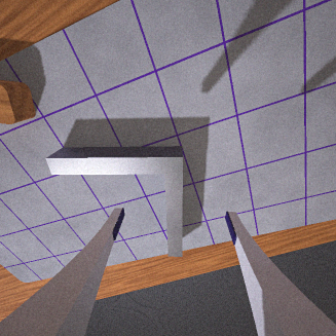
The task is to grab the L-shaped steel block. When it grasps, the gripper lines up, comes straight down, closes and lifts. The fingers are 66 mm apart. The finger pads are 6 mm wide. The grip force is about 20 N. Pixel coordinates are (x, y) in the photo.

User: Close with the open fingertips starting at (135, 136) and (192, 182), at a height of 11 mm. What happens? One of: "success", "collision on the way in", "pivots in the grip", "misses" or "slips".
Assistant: slips
